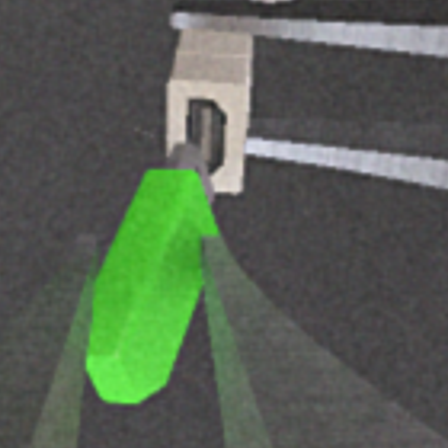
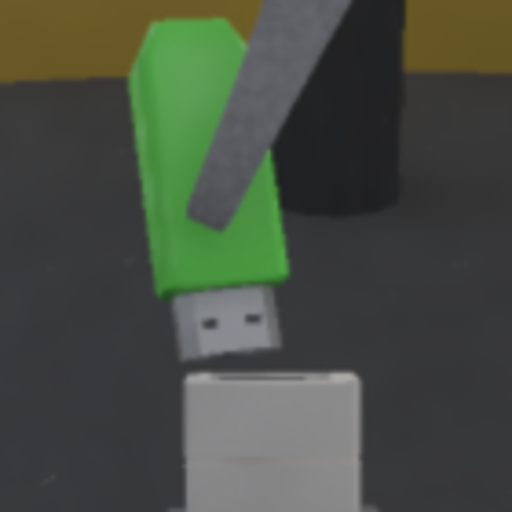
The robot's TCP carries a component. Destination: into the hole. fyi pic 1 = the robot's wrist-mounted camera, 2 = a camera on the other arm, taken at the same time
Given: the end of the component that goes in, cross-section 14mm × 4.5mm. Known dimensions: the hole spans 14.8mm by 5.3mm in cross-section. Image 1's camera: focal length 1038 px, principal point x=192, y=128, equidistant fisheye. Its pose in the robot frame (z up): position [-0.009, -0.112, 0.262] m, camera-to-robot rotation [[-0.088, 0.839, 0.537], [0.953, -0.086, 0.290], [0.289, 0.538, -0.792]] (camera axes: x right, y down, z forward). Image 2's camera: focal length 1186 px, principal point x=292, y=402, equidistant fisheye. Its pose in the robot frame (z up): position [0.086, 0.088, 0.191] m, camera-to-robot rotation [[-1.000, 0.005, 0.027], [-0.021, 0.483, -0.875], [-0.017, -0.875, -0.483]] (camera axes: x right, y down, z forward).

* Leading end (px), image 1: x=197, y=171
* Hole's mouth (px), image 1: x=205, y=138
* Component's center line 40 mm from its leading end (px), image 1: x=127, y=339
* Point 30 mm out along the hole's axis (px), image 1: x=189, y=241
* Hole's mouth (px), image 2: x=271, y=377
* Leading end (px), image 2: x=232, y=354
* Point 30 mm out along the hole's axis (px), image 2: x=269, y=158
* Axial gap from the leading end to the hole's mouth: 3.1 mm
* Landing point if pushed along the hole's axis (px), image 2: x=232, y=377
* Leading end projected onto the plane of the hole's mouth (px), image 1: x=198, y=162
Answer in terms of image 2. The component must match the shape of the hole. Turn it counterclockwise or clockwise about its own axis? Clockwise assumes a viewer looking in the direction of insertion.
Clockwise
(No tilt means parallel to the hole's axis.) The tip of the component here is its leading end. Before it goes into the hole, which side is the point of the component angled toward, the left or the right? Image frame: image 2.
It's angled toward the right.
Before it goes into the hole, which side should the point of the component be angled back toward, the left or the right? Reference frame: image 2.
It should be angled back toward the left.
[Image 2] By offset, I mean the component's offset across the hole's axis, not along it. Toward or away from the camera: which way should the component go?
Toward the camera
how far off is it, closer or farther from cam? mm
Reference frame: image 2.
farther, 1.1 mm
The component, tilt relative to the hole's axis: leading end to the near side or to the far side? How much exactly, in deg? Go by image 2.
Near side, 10°
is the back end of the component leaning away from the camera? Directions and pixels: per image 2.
yes
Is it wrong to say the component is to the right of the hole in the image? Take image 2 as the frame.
Yes
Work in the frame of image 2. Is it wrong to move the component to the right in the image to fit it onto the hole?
No
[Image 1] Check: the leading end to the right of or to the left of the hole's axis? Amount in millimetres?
Left, 0.5 mm
